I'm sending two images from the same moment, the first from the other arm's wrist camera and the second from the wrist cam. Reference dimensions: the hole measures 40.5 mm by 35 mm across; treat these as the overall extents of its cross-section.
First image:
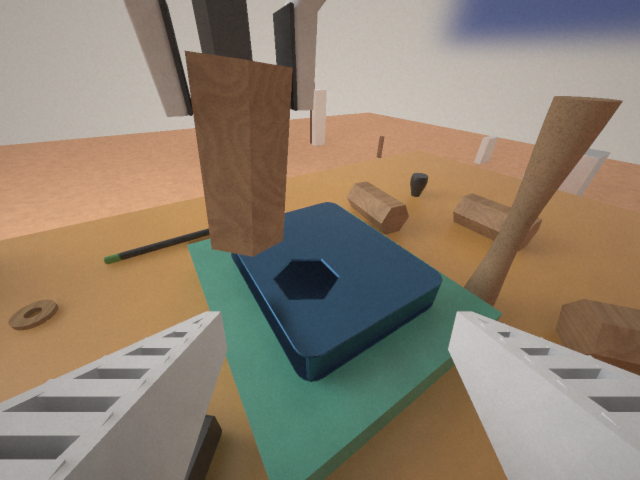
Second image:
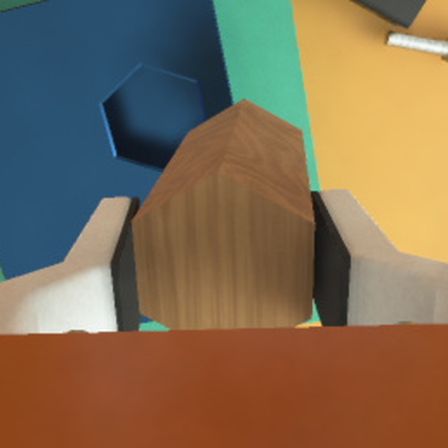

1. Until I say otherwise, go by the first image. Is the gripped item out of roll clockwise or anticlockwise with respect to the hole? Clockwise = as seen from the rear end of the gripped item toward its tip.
Clockwise
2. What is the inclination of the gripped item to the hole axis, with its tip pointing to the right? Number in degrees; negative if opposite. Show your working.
Tip at (246, 234)
50 mm back along its center line: (241, 133)
If it were straight, that would be at (228, 133)
The difference has a component of 13.5 px to the right
At about 2.49 px/mm, that's 13.5 / 2.49 = 5.4 mm
Its rear end leans asin(5.4 / 50) = 6° that way, so its tip points to the left
=> -6
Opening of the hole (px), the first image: (306, 277)
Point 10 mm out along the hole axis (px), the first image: (306, 265)
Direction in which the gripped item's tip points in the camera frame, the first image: [-0.13, 0.83, 0.54]
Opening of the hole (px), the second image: (154, 120)
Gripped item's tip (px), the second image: (245, 162)
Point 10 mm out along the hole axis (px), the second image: (152, 126)
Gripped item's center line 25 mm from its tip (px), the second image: (239, 188)
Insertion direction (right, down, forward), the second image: [0.04, -0.37, 0.93]
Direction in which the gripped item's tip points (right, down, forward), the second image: [0.15, -0.36, 0.92]
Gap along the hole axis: 36.2 mm
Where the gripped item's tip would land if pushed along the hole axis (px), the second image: (240, 133)
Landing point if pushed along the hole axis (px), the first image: (254, 283)
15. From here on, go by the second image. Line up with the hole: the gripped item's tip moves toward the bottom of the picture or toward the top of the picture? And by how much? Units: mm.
Up, 4.7 mm
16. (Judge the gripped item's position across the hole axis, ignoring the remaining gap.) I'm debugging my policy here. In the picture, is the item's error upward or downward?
Downward
